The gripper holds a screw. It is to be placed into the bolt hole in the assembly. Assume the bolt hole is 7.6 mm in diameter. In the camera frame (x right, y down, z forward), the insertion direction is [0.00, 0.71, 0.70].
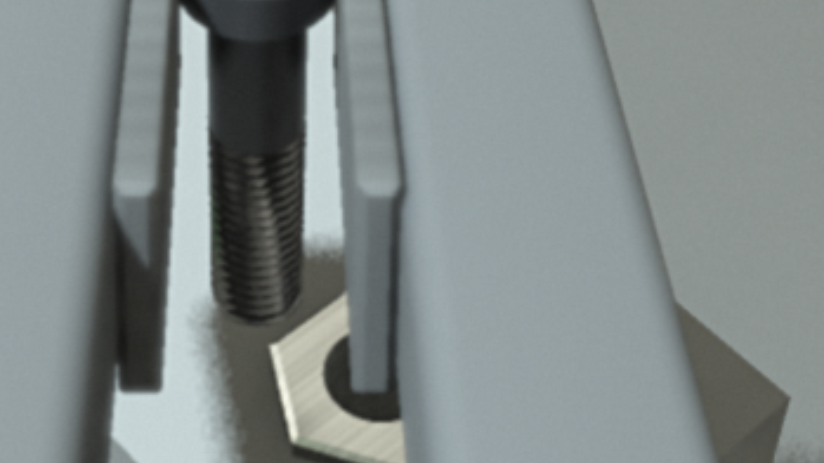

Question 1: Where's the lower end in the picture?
(256, 291)
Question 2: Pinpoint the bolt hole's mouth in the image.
(379, 373)
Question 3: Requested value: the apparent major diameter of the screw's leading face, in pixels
91 px
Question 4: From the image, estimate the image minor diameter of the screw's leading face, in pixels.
72 px
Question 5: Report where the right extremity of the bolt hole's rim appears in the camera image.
(436, 376)
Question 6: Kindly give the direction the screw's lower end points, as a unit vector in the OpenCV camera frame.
[0.00, 0.74, 0.67]
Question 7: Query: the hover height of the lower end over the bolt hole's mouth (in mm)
9.3 mm
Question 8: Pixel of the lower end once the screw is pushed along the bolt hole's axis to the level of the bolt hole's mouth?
(256, 374)
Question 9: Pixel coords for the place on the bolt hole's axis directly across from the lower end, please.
(384, 290)
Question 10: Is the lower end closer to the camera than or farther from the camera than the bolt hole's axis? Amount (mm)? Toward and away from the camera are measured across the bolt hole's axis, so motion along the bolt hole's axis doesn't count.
Closer, 0.4 mm
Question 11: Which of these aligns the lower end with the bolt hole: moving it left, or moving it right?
Right
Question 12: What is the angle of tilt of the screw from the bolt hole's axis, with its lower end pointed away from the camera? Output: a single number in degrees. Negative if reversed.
-2.5
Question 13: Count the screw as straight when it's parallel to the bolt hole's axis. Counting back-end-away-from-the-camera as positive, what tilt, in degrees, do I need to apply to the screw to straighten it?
-2.5 degrees
